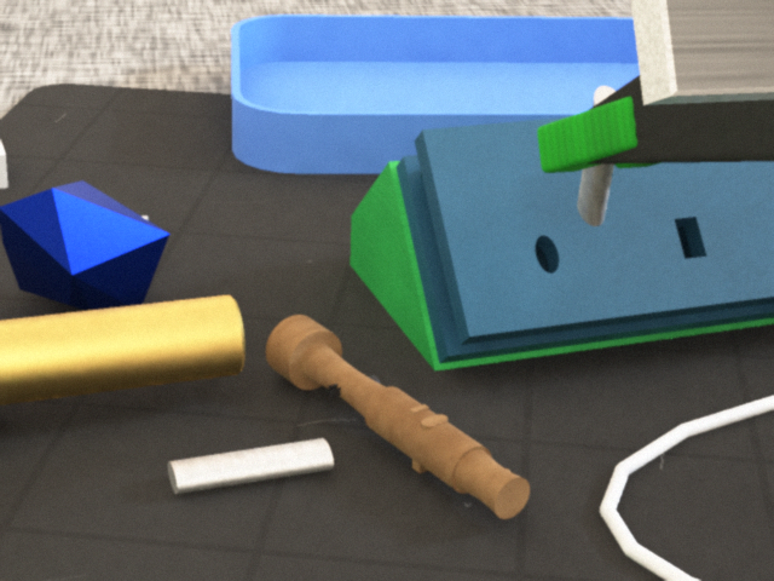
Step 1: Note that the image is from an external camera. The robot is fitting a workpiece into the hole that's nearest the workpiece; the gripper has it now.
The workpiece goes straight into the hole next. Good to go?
No. Swing the workpiece's tail end 15 degrees to the right and 18 degrees toward the bottom of the picture, pivoting on its leading end. Turn it 2 degrees anticlockwise, as seen from its tail end. Shift the workpiece 1.6 mm to the right and 0.8 mm toward the top of the picture. Then guide it straight in.

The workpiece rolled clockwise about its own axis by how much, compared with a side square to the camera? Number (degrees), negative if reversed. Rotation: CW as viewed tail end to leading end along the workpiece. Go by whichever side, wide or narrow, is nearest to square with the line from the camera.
-24

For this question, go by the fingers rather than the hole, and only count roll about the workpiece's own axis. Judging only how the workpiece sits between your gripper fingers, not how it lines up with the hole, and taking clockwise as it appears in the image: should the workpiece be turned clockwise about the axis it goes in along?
No

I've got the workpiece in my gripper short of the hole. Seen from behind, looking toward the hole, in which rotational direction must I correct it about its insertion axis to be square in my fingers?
Counter-clockwise
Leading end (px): (591, 210)
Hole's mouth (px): (547, 254)
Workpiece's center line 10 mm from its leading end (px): (596, 177)
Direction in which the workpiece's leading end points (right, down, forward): [0.00, 0.60, 0.80]
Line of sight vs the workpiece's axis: 41 degrees
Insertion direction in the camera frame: [-0.27, 0.32, 0.91]
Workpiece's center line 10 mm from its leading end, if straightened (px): (611, 191)
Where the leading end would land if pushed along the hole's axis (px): (540, 257)
